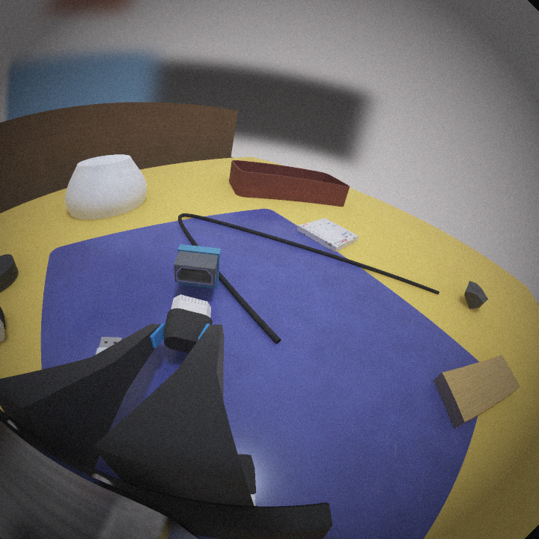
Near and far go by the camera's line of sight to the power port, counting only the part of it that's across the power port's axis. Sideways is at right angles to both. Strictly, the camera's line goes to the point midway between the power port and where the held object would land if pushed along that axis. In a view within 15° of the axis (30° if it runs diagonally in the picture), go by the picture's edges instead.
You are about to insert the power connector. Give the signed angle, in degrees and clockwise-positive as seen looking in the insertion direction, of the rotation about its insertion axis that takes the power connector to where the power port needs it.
-14°

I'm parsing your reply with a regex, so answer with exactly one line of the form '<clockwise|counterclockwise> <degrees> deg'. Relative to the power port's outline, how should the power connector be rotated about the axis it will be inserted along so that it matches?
counterclockwise 14 deg

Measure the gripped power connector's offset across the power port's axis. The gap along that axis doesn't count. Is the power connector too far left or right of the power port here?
right

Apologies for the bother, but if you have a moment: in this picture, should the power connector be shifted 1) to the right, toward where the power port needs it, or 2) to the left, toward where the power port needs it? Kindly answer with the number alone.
2

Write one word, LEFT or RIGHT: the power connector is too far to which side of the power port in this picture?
RIGHT

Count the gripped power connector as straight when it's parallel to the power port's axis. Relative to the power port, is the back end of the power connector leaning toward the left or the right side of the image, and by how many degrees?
Toward the right side, 4 degrees

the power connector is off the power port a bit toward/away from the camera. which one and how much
away, 2 mm

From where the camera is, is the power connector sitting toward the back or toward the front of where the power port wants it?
back
